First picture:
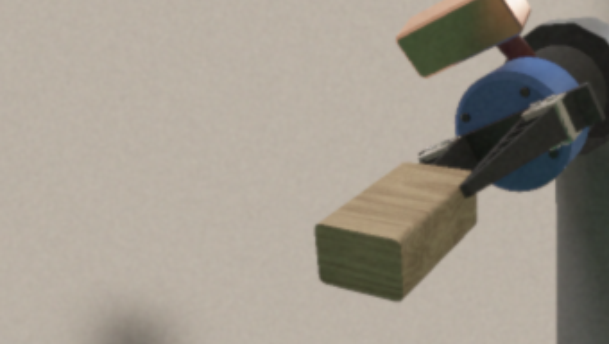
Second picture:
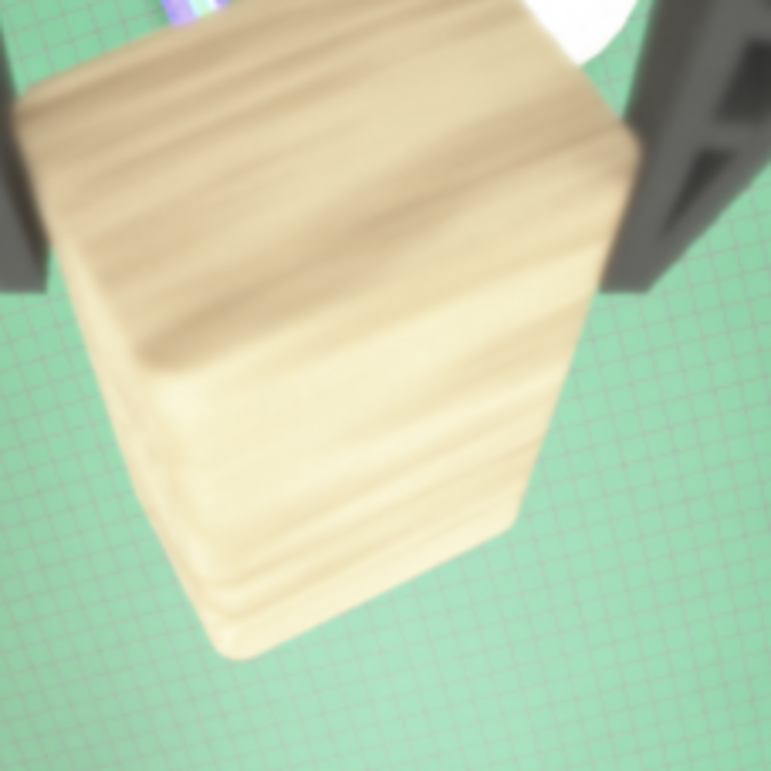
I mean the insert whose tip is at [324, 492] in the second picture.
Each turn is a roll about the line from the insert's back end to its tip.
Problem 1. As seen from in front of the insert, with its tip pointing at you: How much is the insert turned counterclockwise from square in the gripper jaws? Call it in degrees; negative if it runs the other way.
-27
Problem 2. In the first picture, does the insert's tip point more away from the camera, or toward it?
Toward
